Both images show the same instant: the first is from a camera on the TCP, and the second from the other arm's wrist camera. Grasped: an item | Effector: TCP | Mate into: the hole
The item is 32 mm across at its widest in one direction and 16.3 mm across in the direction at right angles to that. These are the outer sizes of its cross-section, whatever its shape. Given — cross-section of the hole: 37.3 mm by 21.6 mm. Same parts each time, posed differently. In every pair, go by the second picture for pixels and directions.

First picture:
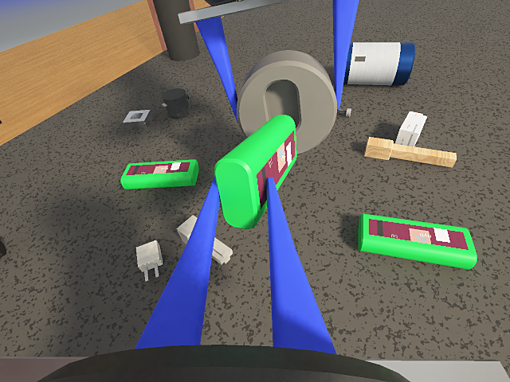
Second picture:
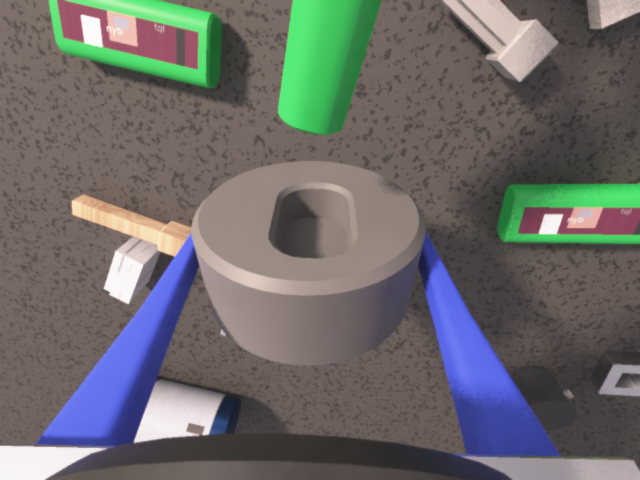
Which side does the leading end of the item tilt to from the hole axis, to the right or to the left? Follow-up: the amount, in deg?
Left, 12°
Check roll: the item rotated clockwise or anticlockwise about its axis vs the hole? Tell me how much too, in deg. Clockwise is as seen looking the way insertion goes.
Clockwise, 1°
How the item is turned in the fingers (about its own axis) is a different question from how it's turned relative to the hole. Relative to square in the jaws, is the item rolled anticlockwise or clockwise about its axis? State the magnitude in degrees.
Anticlockwise, 8°
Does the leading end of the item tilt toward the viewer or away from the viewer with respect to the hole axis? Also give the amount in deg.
Away, 13°
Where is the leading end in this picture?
[313, 101]
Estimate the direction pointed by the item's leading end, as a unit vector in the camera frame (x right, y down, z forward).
[-0.22, 0.63, 0.75]

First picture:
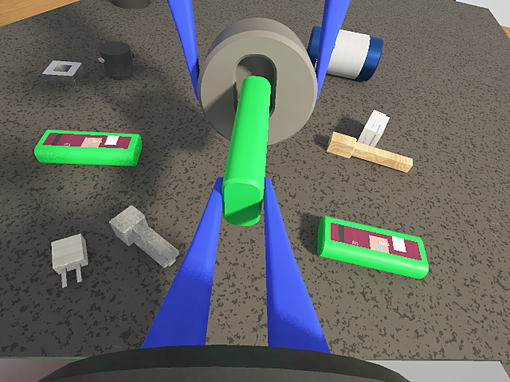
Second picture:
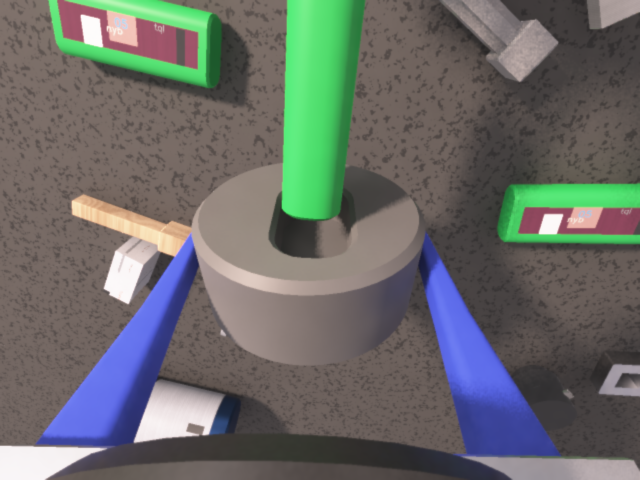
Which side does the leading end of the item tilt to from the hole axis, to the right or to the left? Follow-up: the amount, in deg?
Left, 4°
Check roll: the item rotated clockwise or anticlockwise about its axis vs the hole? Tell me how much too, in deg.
Clockwise, 4°
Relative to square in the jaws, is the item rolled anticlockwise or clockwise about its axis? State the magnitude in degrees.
Clockwise, 4°
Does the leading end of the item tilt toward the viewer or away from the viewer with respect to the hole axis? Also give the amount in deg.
Toward, 7°
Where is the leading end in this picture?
[313, 198]
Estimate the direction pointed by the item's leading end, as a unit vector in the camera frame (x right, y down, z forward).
[-0.08, 0.86, 0.50]

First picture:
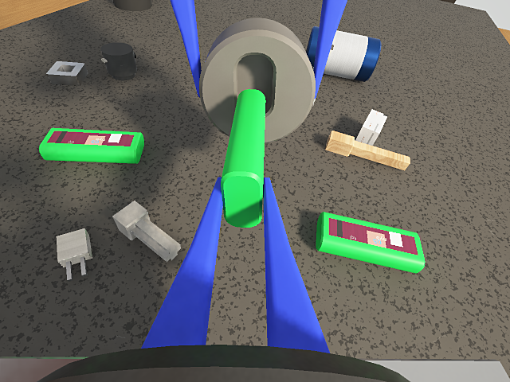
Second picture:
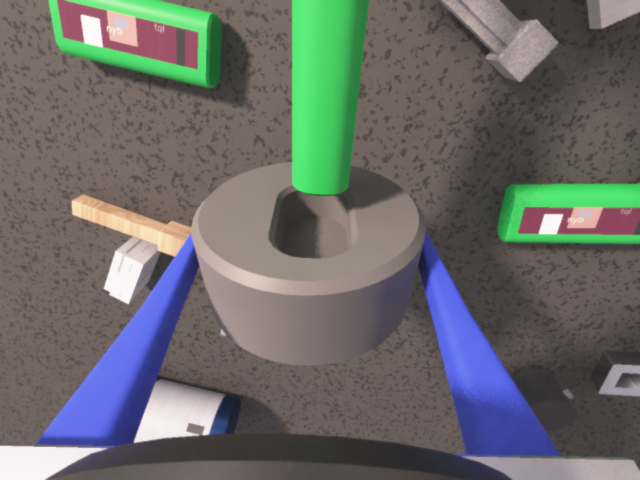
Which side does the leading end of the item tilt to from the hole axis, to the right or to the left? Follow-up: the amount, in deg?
Left, 2°
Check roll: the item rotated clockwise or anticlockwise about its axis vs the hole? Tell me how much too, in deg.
0°
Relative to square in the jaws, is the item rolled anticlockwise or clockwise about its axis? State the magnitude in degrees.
0°
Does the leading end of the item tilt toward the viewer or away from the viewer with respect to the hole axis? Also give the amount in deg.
0°
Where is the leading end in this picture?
[320, 172]
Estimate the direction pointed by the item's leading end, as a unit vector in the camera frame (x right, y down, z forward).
[-0.05, 0.79, 0.61]

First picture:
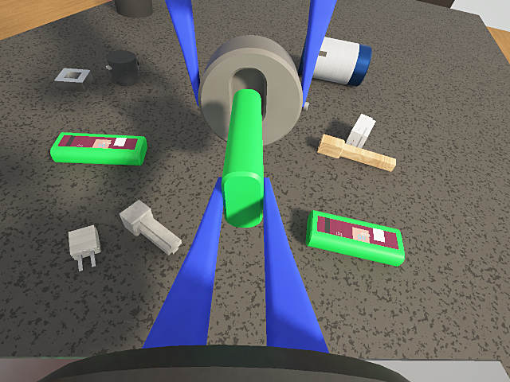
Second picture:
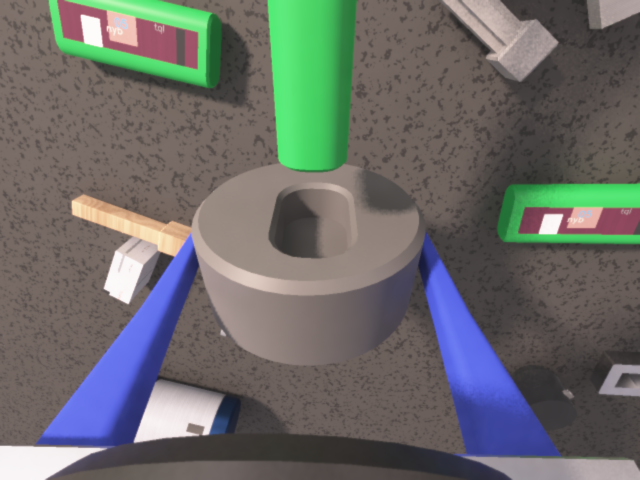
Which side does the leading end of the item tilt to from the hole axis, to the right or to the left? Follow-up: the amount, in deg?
0°
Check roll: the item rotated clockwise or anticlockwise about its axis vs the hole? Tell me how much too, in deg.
0°
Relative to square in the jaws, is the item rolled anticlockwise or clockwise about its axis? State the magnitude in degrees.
0°
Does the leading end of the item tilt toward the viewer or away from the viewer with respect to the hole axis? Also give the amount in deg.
0°
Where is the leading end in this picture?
[314, 147]
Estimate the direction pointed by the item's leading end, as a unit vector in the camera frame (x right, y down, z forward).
[-0.01, 0.80, 0.61]

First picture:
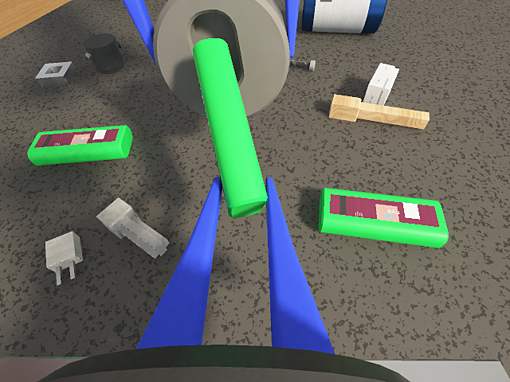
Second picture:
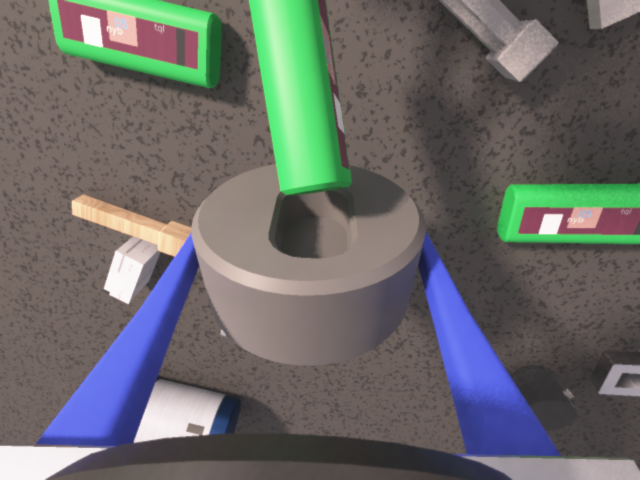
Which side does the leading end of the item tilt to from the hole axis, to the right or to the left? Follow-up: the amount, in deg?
Right, 9°
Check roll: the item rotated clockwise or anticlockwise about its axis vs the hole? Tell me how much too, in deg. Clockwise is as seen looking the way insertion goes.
Clockwise, 9°
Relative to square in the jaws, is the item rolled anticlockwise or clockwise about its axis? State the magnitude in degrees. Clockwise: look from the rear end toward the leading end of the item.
Clockwise, 4°
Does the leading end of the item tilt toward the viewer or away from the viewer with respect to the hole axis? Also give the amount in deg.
Toward, 31°
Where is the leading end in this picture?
[320, 190]
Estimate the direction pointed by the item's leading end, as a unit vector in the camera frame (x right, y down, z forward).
[0.15, 0.98, 0.11]

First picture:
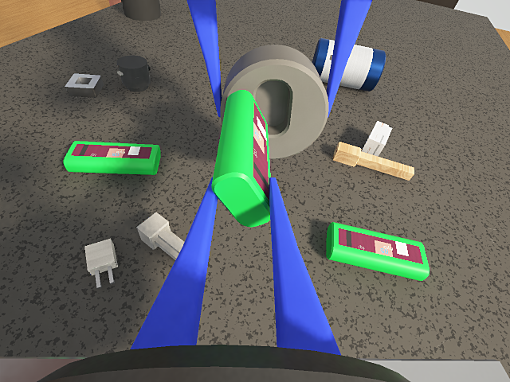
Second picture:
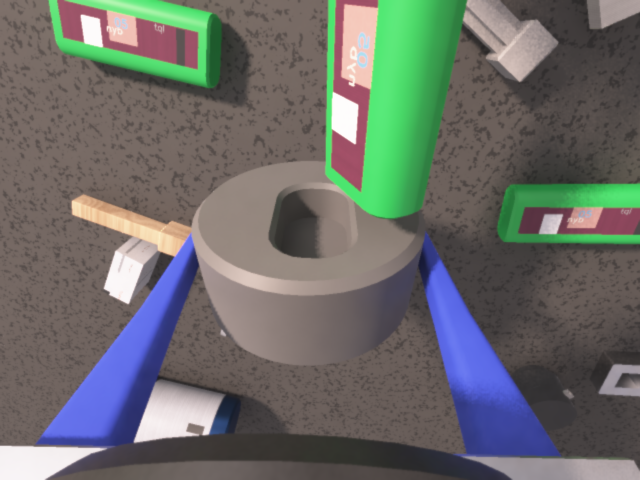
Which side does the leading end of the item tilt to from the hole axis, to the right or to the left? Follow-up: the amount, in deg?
0°
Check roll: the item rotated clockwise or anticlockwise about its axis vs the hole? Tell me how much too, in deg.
Anticlockwise, 27°
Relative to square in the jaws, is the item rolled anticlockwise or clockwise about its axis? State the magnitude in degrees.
Anticlockwise, 27°
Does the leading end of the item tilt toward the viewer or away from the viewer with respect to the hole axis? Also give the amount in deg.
0°
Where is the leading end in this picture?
[370, 189]
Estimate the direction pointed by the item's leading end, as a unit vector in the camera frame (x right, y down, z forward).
[-0.01, 0.80, 0.61]
